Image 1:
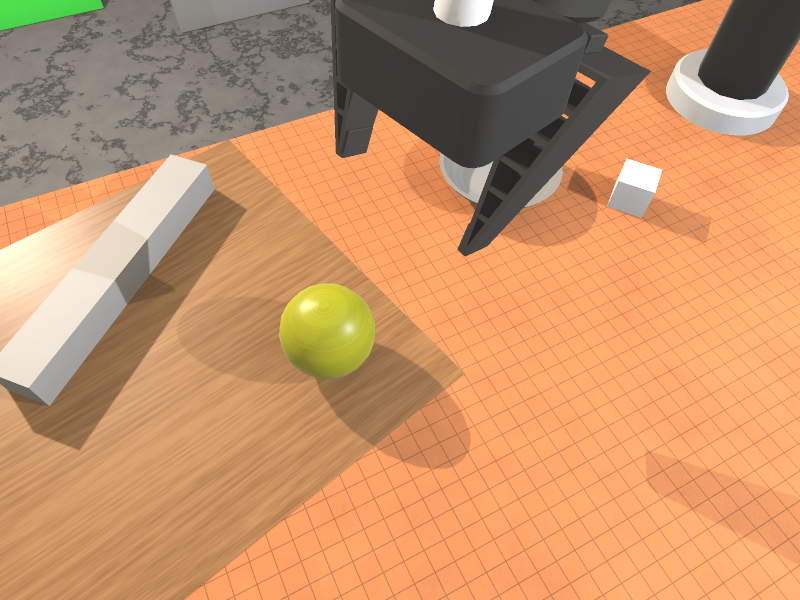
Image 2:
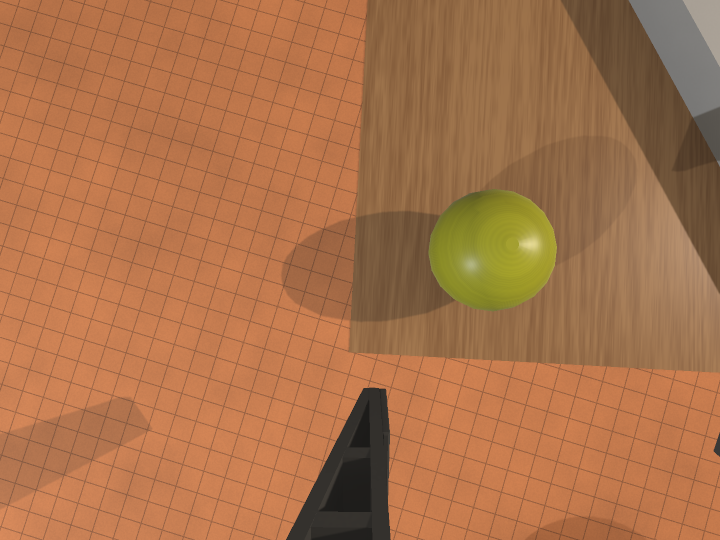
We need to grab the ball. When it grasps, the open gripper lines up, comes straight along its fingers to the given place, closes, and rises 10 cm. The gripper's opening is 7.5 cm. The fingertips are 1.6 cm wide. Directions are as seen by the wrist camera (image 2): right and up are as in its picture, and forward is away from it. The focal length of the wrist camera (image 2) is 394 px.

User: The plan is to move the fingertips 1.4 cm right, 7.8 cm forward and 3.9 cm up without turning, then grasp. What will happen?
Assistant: It's held firmly, and lifts cleanly.

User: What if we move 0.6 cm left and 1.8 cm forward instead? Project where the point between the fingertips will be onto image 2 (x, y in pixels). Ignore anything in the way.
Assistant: (498, 394)

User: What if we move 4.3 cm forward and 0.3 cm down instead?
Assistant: (489, 379)

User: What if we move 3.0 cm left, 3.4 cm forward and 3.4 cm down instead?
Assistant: (402, 489)

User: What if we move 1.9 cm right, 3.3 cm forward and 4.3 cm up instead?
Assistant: (561, 239)
